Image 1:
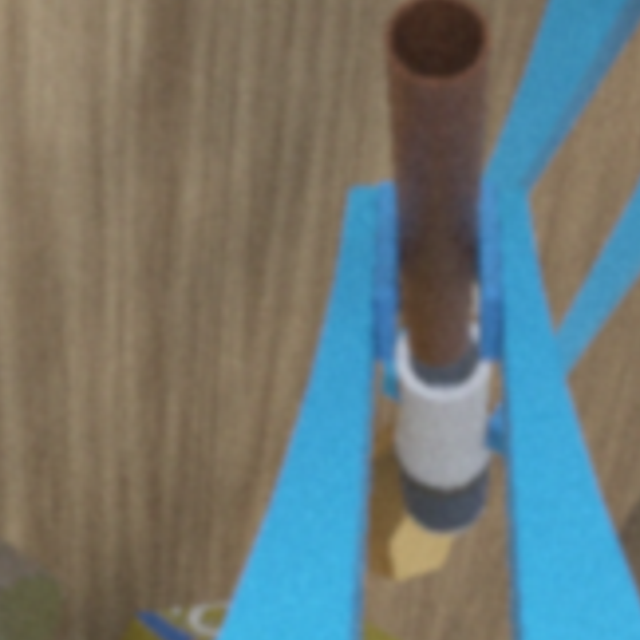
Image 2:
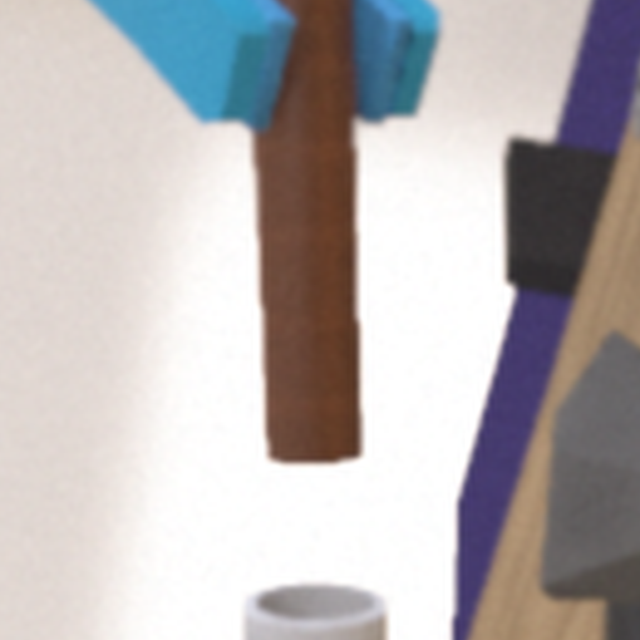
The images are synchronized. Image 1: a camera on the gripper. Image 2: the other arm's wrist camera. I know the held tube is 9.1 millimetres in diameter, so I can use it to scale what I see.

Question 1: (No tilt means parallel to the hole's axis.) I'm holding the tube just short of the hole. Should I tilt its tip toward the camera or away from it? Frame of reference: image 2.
Away from the camera.
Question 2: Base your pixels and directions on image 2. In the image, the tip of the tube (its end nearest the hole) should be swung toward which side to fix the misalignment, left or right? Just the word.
left
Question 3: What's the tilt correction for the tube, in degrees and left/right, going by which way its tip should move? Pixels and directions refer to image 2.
2° left
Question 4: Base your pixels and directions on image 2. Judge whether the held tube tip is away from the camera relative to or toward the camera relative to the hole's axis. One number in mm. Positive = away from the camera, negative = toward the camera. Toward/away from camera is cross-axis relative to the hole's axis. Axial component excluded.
1.6
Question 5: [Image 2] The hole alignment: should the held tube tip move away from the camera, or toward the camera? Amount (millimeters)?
Toward, 1.6 mm
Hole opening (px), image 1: (443, 356)
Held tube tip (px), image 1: (437, 336)
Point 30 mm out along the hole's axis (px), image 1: (442, 280)
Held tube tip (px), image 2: (314, 458)
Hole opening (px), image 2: (315, 602)
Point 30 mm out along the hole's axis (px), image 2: (315, 262)
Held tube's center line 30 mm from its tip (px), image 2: (303, 112)
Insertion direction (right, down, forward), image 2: [0.00, 0.97, 0.25]
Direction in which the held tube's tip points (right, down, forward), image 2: [0.03, 0.98, 0.21]
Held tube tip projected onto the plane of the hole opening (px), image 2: (314, 596)
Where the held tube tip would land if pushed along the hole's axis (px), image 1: (438, 365)
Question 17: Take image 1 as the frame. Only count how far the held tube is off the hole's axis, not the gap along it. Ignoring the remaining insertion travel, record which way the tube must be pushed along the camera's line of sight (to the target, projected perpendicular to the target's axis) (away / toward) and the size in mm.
Away, 1.4 mm
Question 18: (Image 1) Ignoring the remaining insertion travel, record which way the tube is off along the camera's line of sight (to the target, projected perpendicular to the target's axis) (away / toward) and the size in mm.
Toward, 1.4 mm
